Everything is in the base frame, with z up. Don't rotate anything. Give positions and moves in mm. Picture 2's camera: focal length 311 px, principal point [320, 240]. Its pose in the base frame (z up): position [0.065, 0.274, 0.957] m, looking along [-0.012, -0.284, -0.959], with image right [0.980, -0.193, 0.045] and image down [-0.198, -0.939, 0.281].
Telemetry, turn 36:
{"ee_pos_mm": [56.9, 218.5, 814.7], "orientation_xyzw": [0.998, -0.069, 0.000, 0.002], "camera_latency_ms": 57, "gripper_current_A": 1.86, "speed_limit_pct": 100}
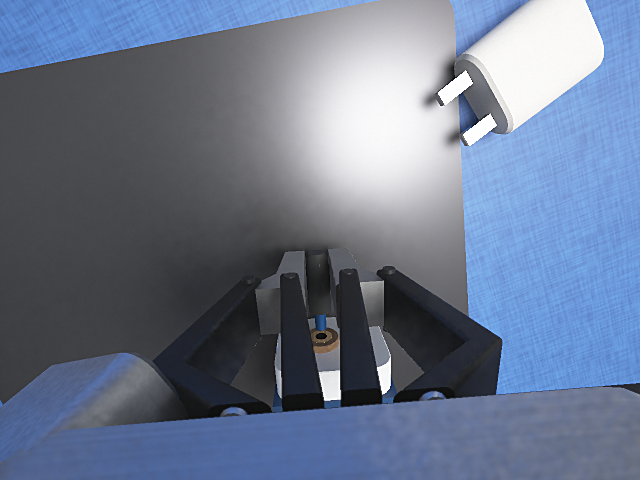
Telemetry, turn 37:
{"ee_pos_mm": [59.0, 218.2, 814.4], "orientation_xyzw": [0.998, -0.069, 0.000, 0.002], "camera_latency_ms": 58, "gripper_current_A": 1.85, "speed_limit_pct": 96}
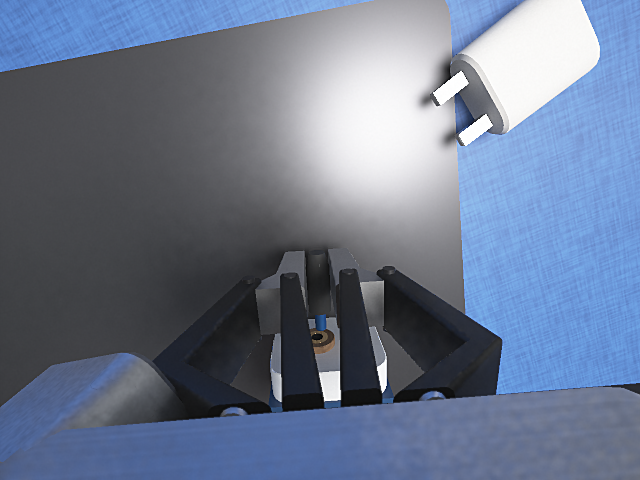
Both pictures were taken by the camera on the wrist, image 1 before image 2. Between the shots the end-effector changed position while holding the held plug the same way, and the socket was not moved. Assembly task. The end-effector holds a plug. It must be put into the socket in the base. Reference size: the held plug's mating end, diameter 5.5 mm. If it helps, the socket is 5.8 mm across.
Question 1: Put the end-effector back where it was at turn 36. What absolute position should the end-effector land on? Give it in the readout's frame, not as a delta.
[56.9, 218.5, 814.7]
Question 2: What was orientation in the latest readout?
[0.998, -0.069, 0.000, 0.002]
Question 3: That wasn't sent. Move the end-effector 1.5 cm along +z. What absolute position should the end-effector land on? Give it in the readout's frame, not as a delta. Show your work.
Now at [59.0, 218.2, 814.4]
Move by [0.0, 0.0, 15.0]
x: 59.0 + 0.0 = 59.0
y: 218.2 + 0.0 = 218.2
z: 814.4 + 15.0 = 829.4
Answer: [59.0, 218.2, 829.4]
